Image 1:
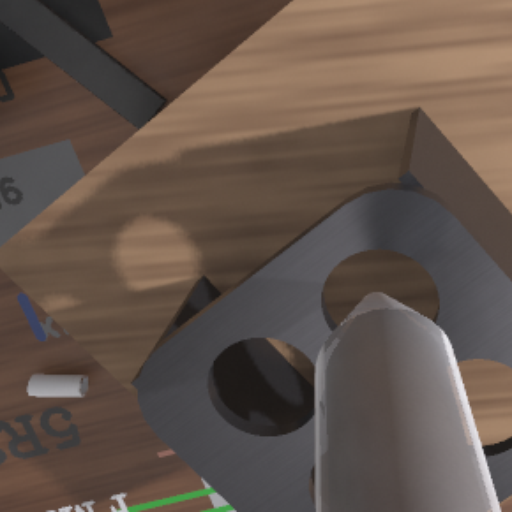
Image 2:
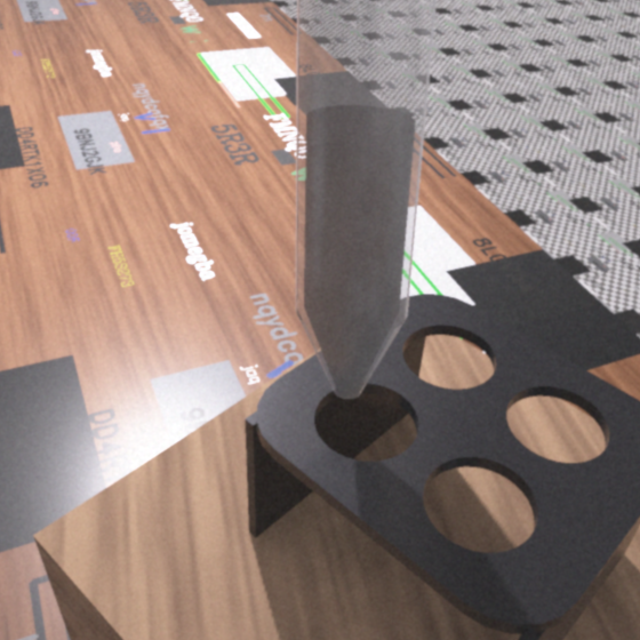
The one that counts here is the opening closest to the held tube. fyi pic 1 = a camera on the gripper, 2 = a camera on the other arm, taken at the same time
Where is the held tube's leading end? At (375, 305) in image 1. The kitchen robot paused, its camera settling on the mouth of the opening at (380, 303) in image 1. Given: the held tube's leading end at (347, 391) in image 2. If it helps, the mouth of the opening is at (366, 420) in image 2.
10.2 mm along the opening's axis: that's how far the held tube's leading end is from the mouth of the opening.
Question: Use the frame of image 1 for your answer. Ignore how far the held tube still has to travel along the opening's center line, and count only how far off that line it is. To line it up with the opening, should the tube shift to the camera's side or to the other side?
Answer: the other side
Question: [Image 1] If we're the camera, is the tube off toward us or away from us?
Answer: toward us
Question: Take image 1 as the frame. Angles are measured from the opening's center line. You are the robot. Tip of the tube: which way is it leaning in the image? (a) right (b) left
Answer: b
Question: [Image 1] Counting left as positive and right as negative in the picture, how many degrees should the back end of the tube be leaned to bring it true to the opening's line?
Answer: 10°
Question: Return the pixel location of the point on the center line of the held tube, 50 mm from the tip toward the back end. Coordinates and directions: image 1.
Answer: (403, 485)
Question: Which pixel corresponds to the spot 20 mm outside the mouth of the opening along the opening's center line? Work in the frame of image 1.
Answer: (370, 356)
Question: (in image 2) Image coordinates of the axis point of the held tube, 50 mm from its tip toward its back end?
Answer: (357, 188)
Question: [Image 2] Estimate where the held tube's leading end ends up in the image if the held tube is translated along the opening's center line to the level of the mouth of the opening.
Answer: (344, 420)
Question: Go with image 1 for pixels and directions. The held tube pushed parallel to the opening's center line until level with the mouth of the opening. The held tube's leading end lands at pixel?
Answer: (380, 281)
